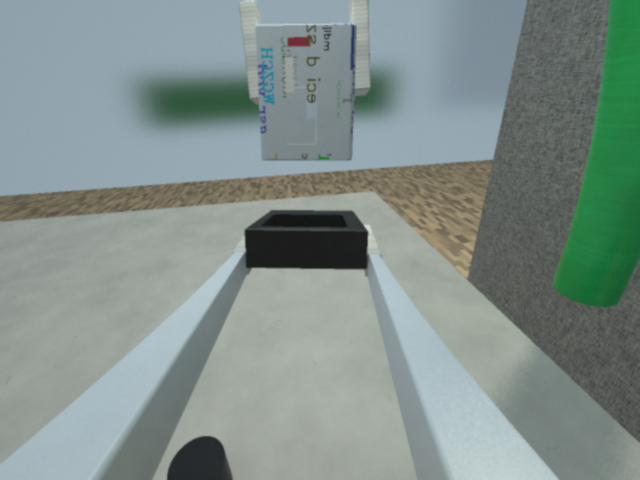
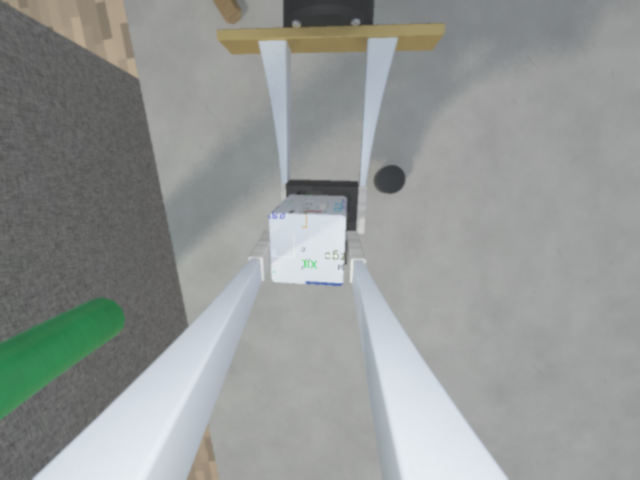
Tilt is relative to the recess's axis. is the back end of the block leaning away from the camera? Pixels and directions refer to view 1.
no
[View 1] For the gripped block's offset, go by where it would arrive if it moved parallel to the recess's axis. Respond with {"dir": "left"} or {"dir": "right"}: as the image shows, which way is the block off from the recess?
{"dir": "right"}
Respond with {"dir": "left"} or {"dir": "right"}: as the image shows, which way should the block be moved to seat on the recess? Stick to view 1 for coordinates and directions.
{"dir": "left"}
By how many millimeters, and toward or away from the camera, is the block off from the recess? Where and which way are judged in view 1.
4.5 mm toward the camera.
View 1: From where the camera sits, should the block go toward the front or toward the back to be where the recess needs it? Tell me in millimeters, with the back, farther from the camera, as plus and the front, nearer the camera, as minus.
+4.5 mm
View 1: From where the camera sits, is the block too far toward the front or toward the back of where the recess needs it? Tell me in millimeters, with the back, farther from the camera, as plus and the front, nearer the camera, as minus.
-4.5 mm
